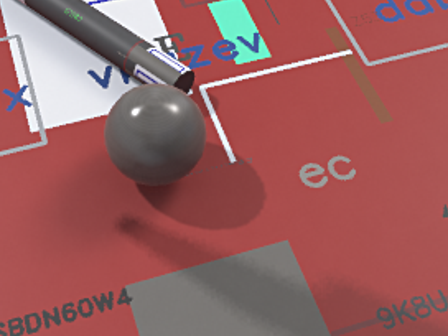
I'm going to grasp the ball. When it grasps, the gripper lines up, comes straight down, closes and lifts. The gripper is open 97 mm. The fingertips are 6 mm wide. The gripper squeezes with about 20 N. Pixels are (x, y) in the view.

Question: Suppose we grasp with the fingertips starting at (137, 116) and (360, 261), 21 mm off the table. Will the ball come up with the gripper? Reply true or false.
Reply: false
